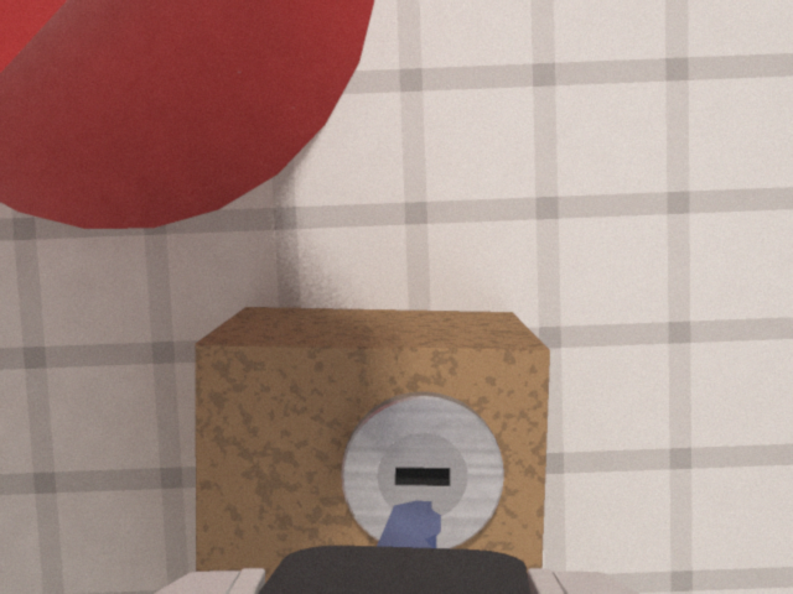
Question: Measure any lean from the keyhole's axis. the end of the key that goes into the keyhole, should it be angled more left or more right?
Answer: left
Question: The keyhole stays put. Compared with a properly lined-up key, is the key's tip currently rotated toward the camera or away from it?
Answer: The tip is rotated 5° away from the camera.
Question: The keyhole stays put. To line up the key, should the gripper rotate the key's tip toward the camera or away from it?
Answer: Rotate the tip 5° toward the camera.
